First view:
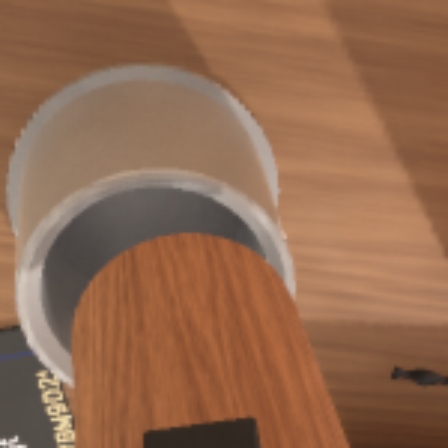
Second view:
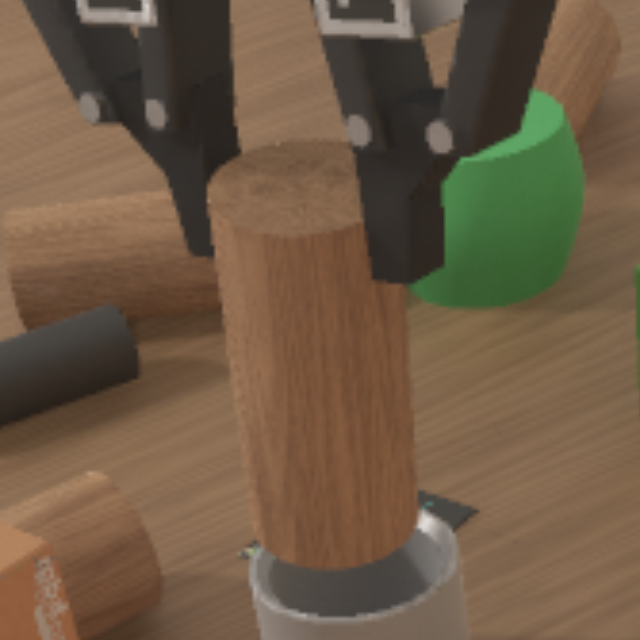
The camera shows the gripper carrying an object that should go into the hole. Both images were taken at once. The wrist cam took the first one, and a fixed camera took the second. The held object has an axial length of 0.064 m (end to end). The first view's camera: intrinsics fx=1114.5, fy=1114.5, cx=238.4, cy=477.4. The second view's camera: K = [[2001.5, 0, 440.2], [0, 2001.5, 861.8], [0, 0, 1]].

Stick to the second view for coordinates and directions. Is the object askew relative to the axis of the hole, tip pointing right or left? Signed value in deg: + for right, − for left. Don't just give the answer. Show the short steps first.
Tip at [335, 516]
50 mm back along its center line: [310, 265]
If it were straight, that would be at [293, 255]
The difference has a component of 15.1 px right
At about 6.18 px/mm, that's 15.1 / 6.18 = 2.4 mm
Its rear end leans asin(2.4 / 50) = 3° that way, so its tip points left
So: -3
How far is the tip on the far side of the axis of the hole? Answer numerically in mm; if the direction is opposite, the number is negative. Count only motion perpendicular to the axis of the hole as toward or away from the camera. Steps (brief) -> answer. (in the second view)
The second view: tip at [335, 516], hole at [353, 558]
The first view: tip at [186, 339], hole at [157, 300]
Let g be the gap along the axis, d the offset away from the second view's camera, and s the offset to the right in the second view
s ≈ -2.1 mm
In the second view it looks 7.8 mm out along the axis: 0.83 g + 0.55 d = 7.8
In the first view it looks 3.1 mm across the axis (right is positive): -0.66 d - 0.75 s = 3.1
Solving: g = 10.9 mm, d = -2.3 mm
So: -2.3
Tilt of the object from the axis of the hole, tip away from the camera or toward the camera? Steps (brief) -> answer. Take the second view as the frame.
Tip at [335, 516]
50 mm back along its center line: [310, 265]
If it were straight, that would be at [293, 255]
The difference has a component of 11.1 px toward the camera
At about 2.77 px/mm, that's 11.1 / 2.77 = 4.0 mm
Its rear end leans asin(4.0 / 50) = 5° that way, so its tip points away from the camera
So: Away
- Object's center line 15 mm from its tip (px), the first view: [198, 399]
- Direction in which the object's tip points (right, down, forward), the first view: [-0.13, -0.59, 0.80]
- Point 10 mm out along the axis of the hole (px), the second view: [346, 512]
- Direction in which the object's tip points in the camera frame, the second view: [0.04, 0.68, 0.73]
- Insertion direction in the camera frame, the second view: [0.10, 0.73, 0.67]
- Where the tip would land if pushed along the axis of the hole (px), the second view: [343, 567]
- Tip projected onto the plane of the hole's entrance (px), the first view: [179, 295]
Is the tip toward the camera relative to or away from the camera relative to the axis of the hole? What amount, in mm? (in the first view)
Toward, 0.3 mm
